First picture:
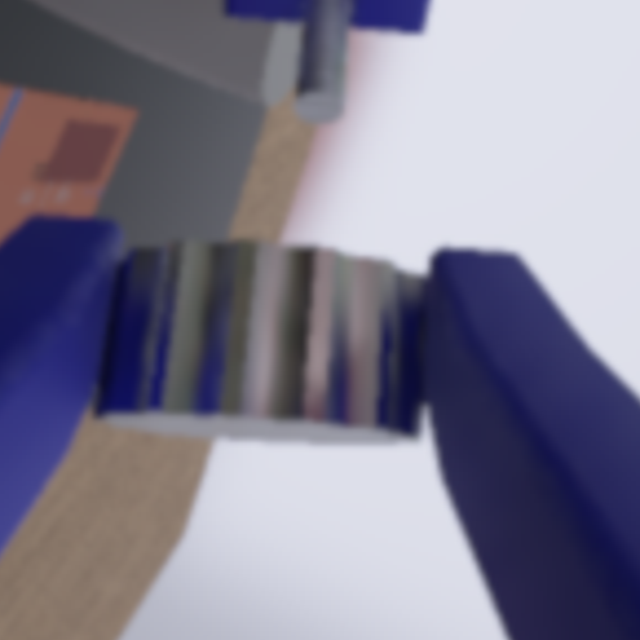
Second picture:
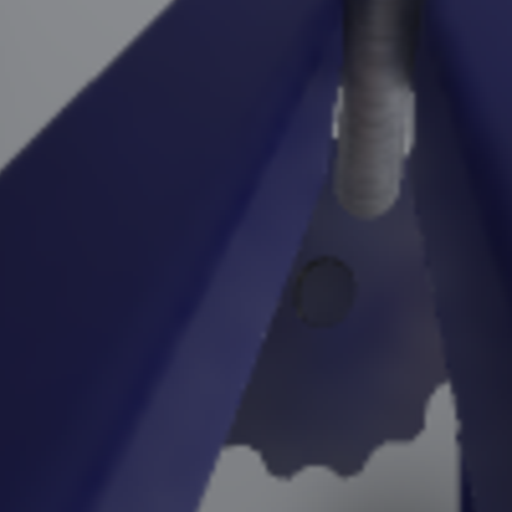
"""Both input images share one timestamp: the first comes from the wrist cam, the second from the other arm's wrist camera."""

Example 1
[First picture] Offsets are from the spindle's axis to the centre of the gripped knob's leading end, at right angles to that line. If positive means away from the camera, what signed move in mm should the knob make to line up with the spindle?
+0.7 mm
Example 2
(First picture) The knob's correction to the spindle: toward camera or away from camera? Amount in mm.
Away from camera, 0.7 mm.
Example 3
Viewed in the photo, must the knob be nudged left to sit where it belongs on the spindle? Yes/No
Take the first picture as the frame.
No
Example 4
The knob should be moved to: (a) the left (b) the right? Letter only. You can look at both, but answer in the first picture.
b
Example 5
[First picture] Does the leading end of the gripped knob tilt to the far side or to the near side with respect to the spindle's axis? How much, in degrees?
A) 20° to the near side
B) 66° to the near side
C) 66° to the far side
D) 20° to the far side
A
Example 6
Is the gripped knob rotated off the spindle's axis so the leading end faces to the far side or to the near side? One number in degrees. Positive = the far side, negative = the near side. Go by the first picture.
-20
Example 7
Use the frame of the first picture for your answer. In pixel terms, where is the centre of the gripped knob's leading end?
(273, 275)
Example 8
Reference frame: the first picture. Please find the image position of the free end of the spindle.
(319, 108)
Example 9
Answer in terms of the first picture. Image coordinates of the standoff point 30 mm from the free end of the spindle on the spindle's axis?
(301, 363)
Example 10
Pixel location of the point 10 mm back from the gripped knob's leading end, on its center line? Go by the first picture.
(263, 386)
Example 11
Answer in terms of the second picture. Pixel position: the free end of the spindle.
(367, 184)
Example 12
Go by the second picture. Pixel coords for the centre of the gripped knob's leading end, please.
(324, 292)
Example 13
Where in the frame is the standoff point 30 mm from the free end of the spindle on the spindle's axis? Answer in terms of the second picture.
(355, 321)
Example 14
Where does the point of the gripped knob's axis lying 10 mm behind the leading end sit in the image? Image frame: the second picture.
(326, 294)
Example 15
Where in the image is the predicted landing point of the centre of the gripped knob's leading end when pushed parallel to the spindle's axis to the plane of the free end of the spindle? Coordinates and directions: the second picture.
(329, 189)
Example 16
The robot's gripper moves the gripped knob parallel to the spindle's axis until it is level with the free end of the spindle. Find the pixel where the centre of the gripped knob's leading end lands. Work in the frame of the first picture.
(290, 102)
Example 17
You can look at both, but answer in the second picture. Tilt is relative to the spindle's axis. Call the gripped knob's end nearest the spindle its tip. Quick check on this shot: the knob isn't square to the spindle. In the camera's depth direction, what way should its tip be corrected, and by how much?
Away from the camera, 20°
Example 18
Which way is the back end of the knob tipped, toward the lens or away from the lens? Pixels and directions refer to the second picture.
Away from the lens
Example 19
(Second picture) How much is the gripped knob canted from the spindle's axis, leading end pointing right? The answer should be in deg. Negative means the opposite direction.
-1
